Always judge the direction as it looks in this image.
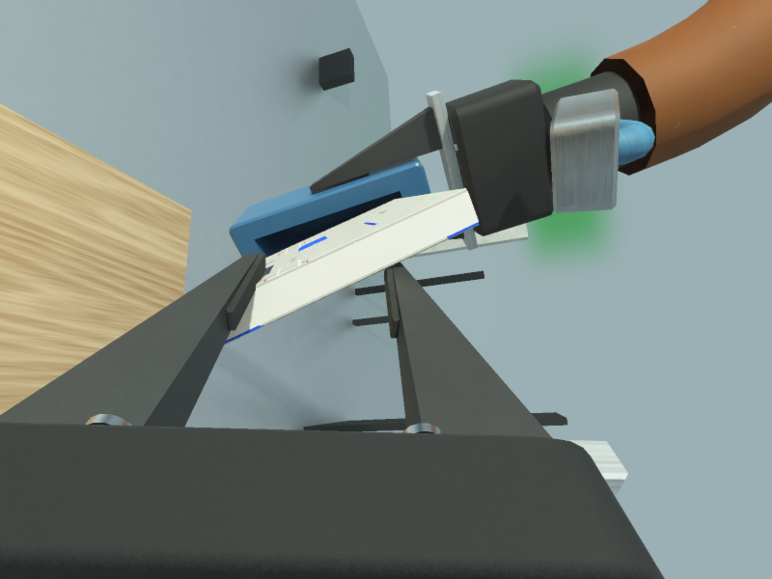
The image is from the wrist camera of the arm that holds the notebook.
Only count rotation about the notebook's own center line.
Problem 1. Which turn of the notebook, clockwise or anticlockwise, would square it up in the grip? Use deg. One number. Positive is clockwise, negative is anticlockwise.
28

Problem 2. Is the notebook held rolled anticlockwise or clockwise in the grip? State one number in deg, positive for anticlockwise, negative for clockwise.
28
